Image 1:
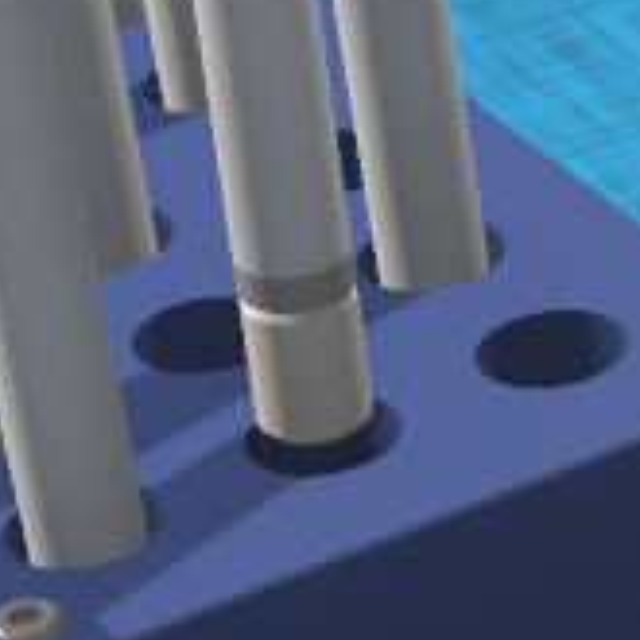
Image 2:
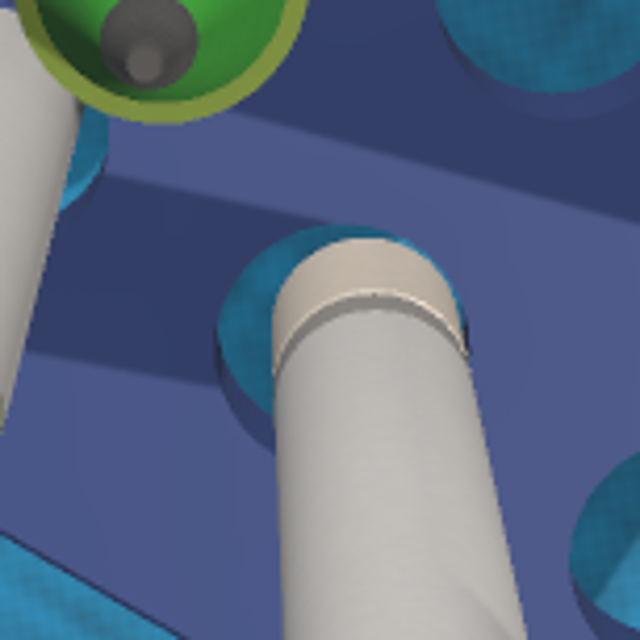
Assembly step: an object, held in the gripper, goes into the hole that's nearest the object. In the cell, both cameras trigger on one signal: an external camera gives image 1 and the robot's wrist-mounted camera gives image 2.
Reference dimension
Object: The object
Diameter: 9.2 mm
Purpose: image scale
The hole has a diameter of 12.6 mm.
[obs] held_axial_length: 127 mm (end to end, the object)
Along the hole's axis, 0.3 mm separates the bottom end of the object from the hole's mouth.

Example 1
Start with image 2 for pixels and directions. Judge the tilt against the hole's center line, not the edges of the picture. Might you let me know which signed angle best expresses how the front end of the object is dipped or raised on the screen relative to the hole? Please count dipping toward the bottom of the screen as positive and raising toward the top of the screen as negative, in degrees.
-1.5°
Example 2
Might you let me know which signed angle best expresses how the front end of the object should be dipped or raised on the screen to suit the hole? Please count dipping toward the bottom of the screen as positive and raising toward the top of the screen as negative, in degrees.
+1.5°
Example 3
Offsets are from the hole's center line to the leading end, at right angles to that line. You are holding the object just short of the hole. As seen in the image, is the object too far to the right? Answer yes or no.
Yes
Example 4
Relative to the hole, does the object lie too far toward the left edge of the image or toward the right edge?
It lies too far toward the right edge.
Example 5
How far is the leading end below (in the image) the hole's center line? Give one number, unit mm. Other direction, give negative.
-1.3
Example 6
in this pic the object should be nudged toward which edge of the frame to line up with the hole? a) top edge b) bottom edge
b
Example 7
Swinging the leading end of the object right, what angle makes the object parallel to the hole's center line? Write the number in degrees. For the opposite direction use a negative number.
0.5
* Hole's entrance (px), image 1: (323, 434)
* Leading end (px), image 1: (316, 422)
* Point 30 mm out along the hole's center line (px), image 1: (265, 100)
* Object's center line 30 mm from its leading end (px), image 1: (268, 88)
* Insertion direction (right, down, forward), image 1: [0.04, 0.84, 0.55]
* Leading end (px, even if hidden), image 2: (364, 324)
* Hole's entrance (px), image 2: (342, 349)
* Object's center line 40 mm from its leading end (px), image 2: (394, 562)
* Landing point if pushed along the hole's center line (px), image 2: (364, 323)
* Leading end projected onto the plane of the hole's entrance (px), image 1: (317, 425)
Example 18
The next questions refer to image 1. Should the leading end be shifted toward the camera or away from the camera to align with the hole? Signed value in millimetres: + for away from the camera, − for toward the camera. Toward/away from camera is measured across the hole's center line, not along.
-1.6
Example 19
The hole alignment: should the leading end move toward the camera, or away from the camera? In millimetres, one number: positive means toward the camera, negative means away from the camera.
1.6
